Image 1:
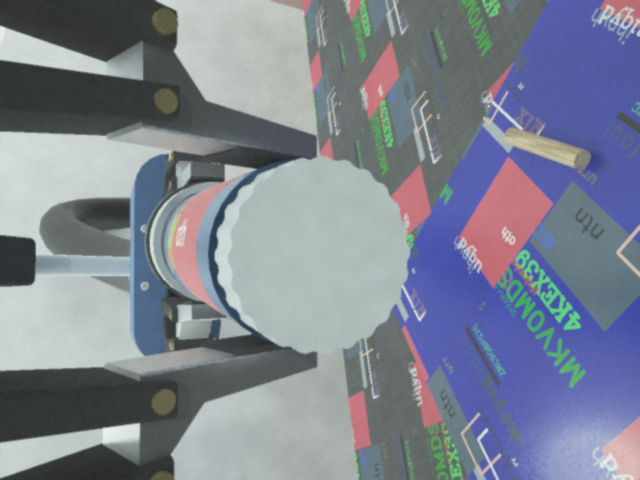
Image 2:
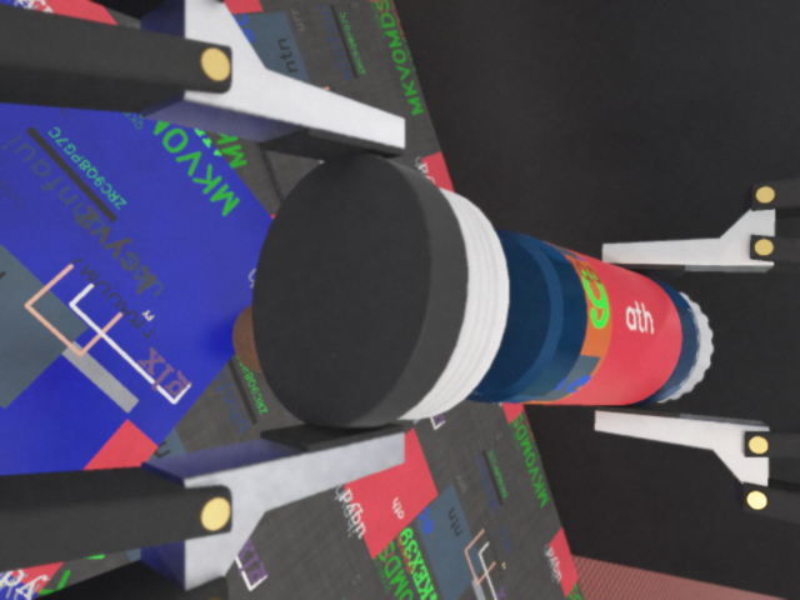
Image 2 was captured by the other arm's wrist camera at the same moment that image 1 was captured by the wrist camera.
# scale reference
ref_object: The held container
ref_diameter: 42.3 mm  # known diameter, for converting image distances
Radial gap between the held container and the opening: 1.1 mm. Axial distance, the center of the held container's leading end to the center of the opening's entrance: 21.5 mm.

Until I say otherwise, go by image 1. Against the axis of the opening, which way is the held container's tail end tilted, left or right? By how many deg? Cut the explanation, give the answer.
0 degrees
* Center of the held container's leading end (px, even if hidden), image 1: [221, 244]
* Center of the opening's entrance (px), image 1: [215, 242]
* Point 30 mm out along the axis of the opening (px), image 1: [232, 244]
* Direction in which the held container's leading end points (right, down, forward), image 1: [-0.38, -0.01, 0.92]
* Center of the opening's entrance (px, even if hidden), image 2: [412, 302]
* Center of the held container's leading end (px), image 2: [480, 313]
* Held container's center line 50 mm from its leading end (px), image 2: [583, 331]
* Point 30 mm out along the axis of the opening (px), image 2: [493, 316]
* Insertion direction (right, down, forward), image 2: [-0.70, -0.13, -0.70]
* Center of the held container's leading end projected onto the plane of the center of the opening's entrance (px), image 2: [420, 303]
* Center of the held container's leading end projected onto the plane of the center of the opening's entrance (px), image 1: [210, 242]
